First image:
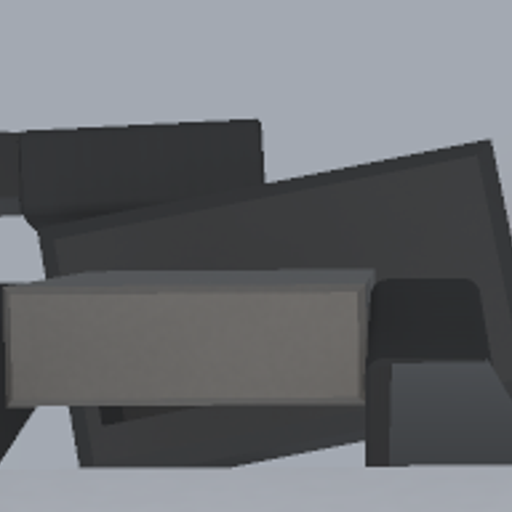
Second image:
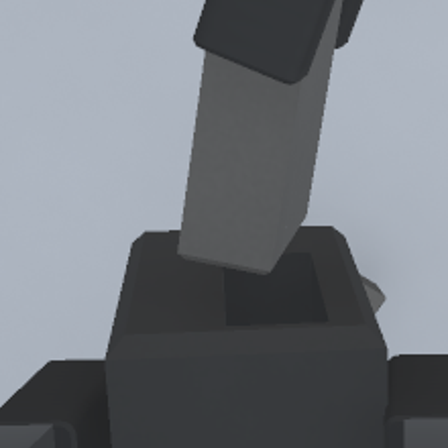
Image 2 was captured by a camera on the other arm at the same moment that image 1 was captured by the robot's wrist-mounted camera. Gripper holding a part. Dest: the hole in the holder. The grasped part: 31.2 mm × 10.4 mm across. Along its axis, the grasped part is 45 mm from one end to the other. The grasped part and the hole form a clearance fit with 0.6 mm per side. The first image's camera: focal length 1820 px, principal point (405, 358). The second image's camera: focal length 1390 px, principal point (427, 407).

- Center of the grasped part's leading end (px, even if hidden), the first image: (234, 317)
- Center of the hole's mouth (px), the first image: (232, 348)
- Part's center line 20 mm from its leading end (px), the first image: (215, 328)
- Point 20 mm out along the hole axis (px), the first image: (210, 326)
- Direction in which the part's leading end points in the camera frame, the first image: [0.00, -0.08, 1.00]
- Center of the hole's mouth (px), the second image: (271, 285)
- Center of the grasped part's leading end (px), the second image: (246, 238)
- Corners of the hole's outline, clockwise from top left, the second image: (222, 255), (310, 252), (329, 322), (224, 326)
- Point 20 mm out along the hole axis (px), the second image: (264, 120)
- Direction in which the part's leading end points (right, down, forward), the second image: [-0.19, 0.92, 0.33]
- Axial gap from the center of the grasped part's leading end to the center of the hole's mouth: 5.7 mm
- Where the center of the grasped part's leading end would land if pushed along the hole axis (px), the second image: (248, 283)
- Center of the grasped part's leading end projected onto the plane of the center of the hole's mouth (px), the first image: (239, 323)
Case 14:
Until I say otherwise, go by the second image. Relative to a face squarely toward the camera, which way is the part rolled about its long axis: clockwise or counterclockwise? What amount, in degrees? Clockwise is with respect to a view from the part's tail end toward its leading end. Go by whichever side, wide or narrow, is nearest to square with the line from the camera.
8 degrees clockwise
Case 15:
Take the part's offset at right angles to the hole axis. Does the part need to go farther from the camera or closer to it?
Closer to the camera, by 1.3 mm.
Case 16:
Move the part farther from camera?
No
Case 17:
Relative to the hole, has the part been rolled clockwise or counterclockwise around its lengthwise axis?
Clockwise
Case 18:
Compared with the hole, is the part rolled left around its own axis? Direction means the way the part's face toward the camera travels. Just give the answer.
Yes
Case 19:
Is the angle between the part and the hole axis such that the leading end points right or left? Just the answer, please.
Left
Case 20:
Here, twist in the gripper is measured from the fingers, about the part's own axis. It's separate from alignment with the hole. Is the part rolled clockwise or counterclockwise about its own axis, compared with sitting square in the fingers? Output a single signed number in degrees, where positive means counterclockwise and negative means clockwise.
0
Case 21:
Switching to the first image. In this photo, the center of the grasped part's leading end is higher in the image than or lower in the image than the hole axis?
Higher
